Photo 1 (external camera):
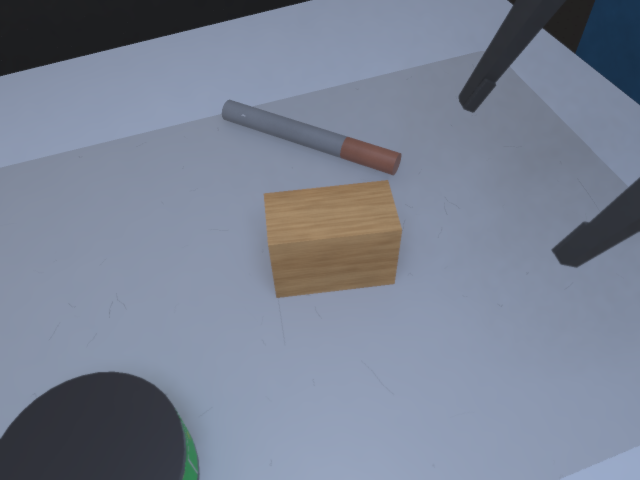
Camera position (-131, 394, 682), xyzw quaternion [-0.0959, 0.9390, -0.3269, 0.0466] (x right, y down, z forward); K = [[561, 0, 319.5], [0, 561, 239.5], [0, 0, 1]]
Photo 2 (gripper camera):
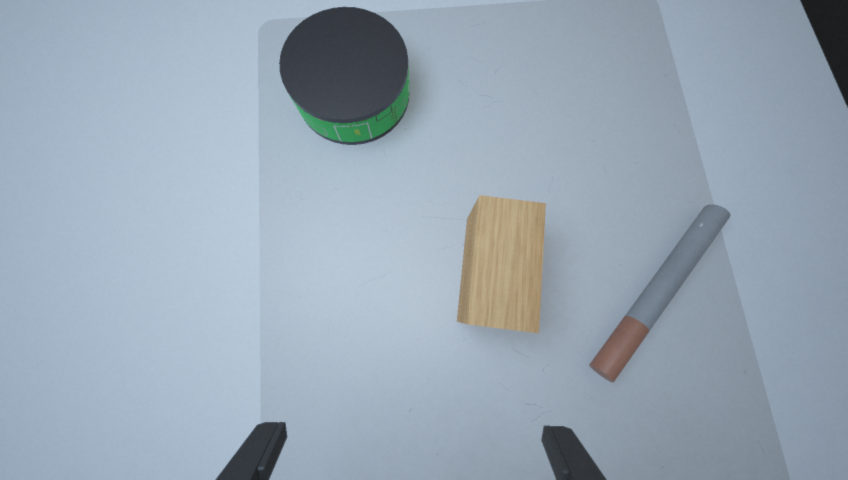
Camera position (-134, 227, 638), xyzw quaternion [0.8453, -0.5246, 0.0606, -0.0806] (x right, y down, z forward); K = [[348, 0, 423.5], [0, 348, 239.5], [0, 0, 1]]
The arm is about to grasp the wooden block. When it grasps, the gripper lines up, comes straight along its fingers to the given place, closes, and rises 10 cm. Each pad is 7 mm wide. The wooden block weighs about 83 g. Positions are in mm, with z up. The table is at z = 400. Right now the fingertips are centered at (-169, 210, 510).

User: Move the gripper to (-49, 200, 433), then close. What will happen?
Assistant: It's held firmly, and lifts cleanly.
